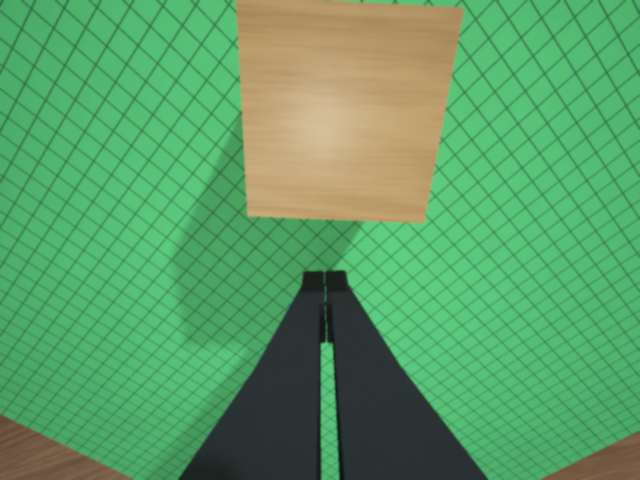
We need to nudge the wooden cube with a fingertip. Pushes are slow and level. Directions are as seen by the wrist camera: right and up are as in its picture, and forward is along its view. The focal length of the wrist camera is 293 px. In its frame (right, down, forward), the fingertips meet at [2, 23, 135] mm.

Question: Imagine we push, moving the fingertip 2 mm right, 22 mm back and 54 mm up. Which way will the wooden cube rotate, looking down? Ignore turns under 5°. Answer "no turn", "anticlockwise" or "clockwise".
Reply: no turn
